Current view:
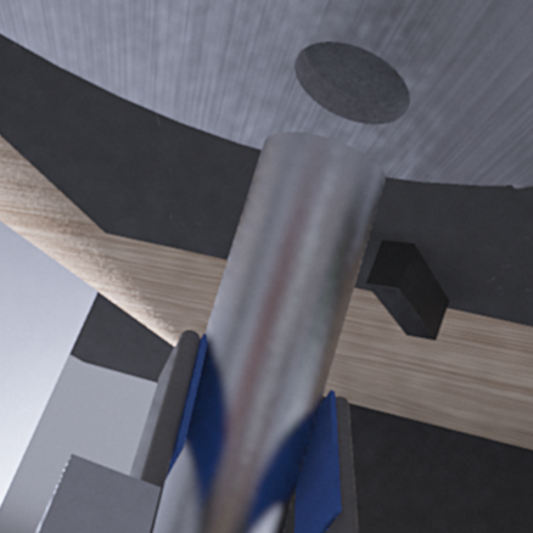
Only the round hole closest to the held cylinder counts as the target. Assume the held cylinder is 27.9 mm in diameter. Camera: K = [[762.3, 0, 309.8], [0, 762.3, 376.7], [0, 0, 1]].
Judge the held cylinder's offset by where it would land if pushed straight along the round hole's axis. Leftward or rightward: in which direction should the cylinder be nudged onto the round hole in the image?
Leftward
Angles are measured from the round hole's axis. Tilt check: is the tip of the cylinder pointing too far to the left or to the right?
left
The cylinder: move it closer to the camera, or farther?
Farther
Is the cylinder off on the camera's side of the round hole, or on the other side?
the camera's side
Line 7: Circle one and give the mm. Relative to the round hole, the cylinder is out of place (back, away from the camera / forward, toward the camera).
Forward, toward the camera, 3.3 mm
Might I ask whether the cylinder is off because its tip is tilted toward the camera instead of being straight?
Yes
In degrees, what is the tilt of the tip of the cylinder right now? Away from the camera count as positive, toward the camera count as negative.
-6.6°
